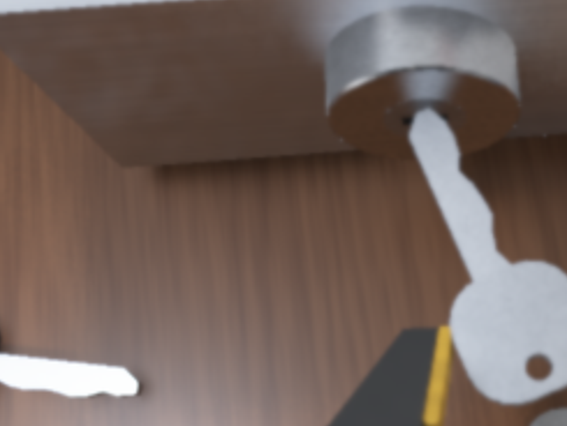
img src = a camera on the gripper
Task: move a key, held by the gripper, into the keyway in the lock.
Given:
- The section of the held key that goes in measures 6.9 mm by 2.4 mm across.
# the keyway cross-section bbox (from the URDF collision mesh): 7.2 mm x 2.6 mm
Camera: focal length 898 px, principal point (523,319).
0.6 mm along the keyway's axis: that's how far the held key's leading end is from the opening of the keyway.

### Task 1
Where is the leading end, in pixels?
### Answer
(423,114)

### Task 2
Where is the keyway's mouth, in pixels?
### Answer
(425,119)

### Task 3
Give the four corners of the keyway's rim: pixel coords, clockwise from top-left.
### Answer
(401,117), (447,113), (448,121), (403,125)

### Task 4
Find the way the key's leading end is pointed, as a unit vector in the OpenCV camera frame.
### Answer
[-0.40, -0.90, 0.18]

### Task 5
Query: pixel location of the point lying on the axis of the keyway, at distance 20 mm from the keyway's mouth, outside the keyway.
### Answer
(432,239)

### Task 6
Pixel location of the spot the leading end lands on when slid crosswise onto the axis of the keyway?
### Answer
(425,122)

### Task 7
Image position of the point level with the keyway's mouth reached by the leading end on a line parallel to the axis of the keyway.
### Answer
(423,110)

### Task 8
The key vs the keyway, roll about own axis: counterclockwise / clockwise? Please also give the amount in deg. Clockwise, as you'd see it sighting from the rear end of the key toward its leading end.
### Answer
0°

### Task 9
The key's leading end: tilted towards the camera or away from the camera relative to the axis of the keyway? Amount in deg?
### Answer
2° towards

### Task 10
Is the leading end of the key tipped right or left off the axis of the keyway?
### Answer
Left

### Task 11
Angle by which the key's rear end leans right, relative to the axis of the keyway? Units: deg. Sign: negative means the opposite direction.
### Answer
19

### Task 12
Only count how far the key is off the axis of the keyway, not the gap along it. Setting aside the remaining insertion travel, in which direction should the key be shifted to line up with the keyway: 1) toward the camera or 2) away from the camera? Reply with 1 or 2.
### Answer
2

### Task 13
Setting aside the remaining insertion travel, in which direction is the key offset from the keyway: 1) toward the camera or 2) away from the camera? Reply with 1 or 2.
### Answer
1
